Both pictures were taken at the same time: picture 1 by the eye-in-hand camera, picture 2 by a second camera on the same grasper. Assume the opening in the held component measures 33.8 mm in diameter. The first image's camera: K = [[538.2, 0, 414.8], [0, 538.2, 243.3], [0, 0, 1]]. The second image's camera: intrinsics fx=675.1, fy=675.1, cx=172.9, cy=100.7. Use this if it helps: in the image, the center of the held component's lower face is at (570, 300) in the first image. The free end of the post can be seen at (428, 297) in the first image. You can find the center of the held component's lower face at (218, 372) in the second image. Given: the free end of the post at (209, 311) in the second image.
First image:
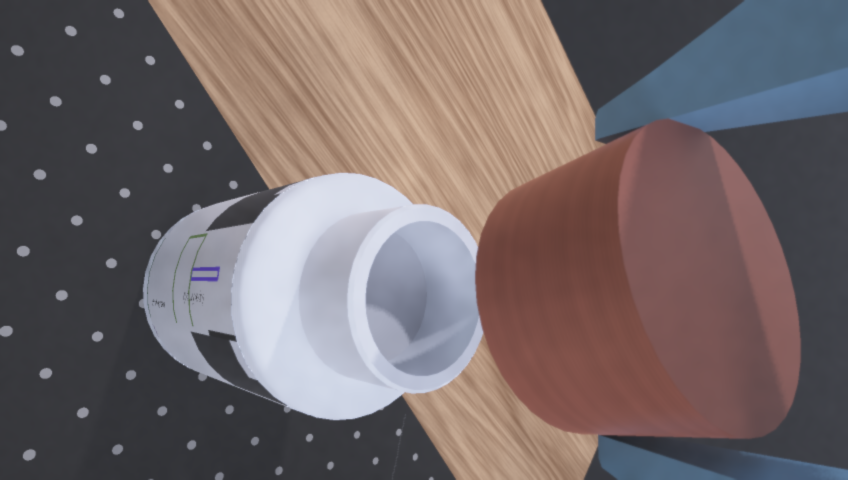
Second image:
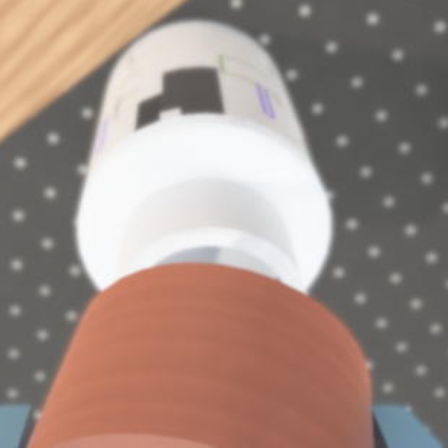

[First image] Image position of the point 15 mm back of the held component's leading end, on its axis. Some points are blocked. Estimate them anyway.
(662, 280)
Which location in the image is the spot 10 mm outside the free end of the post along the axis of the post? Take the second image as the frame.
(212, 357)
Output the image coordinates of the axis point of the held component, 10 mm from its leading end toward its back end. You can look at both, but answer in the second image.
(204, 443)
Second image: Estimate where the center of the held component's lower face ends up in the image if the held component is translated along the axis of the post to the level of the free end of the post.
(209, 266)
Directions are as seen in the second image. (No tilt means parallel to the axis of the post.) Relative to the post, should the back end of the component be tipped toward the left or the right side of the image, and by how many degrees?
Toward the right side, 12.5 degrees
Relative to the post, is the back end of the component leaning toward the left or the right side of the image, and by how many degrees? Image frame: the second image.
Toward the left side, 12.5 degrees
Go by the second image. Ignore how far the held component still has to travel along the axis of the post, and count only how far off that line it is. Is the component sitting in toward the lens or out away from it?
in
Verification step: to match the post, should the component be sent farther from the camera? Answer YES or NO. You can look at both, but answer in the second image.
YES
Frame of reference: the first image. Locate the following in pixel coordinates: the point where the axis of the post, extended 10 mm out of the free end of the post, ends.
(471, 299)
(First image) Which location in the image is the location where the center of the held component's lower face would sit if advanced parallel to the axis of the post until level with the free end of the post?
(465, 296)
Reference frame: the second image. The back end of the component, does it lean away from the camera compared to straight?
Yes
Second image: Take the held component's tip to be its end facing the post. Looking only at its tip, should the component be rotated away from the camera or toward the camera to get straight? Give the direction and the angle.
Away from the camera, 4.9°
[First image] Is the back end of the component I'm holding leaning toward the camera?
Yes.
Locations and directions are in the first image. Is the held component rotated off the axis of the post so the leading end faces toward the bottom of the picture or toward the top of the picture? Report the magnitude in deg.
11.8° down
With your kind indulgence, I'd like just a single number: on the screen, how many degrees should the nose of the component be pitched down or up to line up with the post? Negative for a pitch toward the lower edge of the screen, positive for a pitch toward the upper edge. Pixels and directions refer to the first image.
+11.8°
